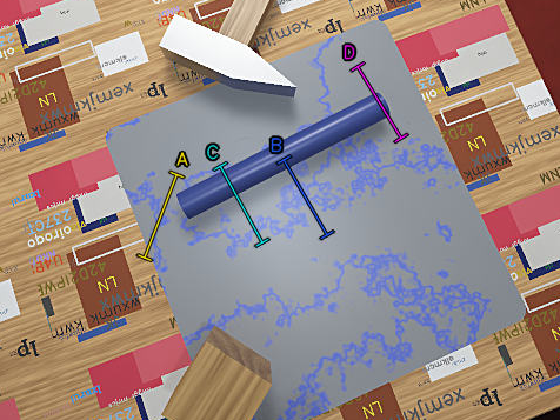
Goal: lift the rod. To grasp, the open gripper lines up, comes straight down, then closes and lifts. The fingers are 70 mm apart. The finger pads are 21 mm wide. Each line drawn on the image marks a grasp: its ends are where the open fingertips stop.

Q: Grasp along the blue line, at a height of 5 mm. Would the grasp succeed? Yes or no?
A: No
